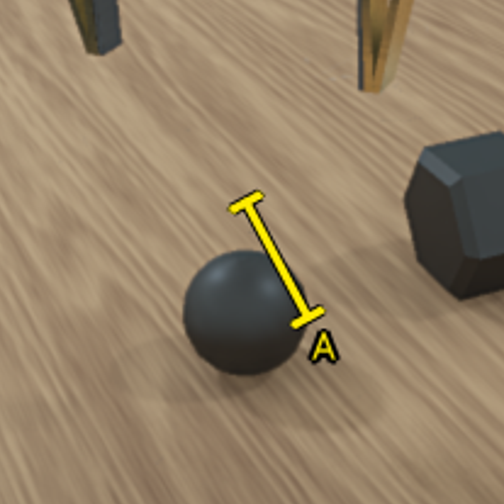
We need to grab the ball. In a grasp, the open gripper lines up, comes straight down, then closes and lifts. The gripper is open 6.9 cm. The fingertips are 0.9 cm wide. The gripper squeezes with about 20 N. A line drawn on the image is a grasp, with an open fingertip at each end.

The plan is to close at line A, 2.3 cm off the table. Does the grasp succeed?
No
